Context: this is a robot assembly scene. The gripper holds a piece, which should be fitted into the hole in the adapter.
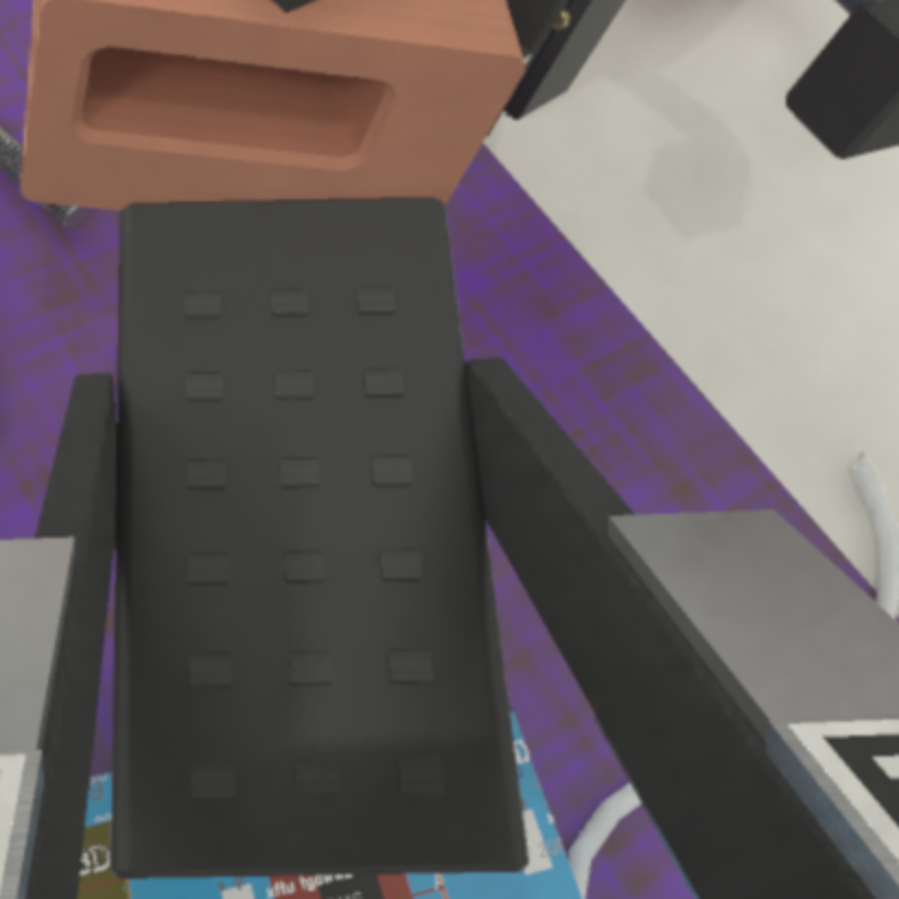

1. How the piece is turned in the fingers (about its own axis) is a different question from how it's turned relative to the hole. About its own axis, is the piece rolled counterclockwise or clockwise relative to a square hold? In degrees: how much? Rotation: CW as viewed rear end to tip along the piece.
0°

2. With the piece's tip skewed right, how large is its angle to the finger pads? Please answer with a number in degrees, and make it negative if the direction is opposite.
1

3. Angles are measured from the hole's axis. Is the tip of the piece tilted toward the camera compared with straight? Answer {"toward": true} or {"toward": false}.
{"toward": true}

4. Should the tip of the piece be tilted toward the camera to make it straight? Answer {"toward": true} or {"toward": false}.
{"toward": false}

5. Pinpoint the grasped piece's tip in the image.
(279,225)

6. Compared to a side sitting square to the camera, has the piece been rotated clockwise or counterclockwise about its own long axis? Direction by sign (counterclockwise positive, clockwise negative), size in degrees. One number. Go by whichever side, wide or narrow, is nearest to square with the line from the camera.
-5

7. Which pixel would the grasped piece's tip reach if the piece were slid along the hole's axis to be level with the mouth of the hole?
(266,105)

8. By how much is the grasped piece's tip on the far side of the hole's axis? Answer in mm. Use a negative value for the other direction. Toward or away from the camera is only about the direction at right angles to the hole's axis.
-0.8

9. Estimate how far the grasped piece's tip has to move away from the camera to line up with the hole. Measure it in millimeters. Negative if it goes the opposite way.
0.8

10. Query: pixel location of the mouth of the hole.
(232,112)

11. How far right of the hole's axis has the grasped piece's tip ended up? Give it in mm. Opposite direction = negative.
5.7

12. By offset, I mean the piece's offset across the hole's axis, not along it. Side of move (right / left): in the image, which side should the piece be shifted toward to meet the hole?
Left

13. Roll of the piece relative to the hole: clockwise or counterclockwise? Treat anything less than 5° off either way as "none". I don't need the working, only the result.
counterclockwise

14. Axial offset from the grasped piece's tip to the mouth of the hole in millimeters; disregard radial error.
25.4 mm

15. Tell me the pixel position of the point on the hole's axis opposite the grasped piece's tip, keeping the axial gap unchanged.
(242,232)

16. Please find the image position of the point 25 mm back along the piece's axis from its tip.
(288,380)

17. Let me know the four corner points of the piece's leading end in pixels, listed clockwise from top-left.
(124,202), (440,196), (422,246), (131,252)

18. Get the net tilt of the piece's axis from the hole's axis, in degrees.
11
